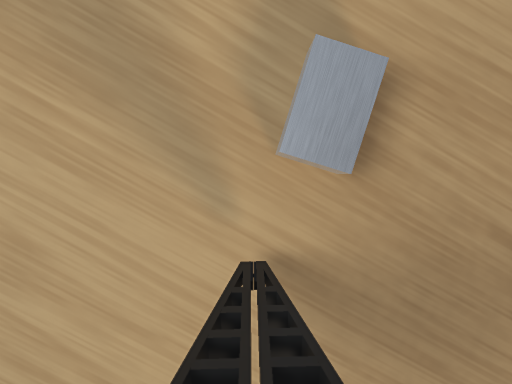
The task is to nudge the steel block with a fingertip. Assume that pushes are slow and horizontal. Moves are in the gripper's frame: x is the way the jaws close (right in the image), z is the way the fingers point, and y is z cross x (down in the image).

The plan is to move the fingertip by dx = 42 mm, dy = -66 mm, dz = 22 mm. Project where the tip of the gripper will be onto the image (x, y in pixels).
(337, 122)

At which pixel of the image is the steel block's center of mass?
(327, 110)

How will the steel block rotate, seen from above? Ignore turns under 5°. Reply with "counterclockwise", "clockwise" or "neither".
counterclockwise
